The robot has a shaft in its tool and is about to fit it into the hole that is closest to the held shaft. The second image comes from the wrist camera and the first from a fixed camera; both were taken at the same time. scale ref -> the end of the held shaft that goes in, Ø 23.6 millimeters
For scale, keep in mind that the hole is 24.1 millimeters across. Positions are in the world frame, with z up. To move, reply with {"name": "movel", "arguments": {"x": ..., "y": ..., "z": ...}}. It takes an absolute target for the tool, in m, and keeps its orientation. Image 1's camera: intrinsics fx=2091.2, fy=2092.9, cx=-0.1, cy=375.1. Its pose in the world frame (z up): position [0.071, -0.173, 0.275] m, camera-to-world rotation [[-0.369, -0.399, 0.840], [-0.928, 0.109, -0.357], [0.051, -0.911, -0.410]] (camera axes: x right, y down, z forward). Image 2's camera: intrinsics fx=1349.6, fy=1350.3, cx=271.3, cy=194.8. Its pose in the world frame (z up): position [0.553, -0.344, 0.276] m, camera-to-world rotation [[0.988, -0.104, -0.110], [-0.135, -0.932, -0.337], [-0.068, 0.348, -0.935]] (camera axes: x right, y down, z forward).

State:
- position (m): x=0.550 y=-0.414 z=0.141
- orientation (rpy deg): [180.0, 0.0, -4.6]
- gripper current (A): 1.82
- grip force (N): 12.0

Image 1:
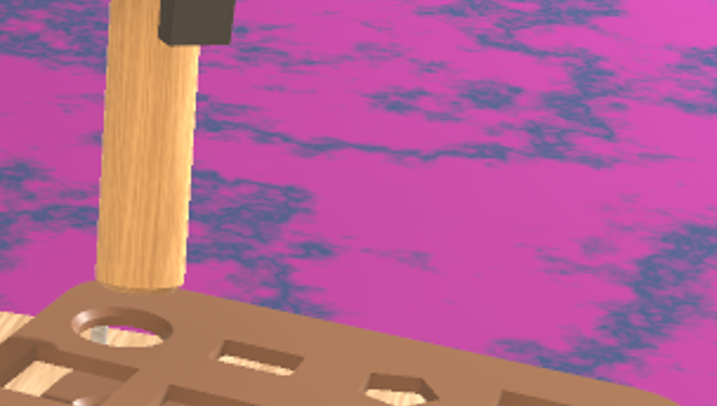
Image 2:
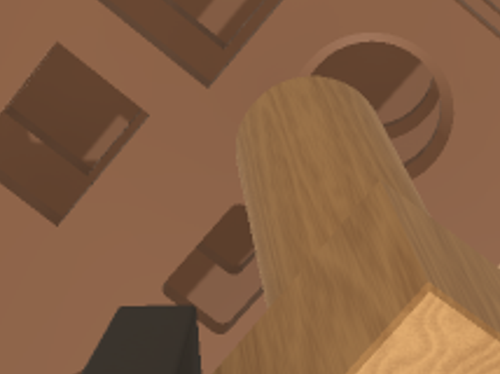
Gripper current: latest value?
1.82 A
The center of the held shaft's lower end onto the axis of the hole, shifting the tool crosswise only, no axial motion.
{"name": "movel", "arguments": {"x": 0.560, "y": -0.415, "z": 0.141}}
